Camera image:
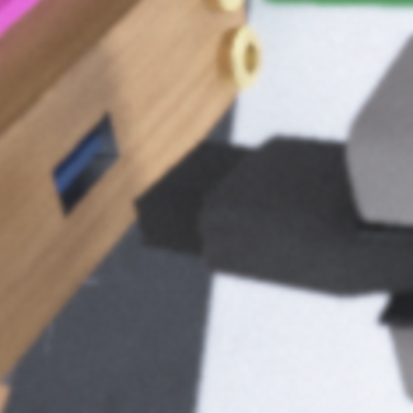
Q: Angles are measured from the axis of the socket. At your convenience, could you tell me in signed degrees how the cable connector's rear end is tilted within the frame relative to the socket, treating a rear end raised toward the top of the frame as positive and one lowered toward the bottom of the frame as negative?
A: -4°
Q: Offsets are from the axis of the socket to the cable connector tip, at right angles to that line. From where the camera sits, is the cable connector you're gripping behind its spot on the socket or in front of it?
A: Behind
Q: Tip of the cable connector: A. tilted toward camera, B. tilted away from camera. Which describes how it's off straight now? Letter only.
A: B
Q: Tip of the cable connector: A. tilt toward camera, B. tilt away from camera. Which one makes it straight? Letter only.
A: A
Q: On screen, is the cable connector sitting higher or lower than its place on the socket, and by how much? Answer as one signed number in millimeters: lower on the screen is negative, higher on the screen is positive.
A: -2.1 mm
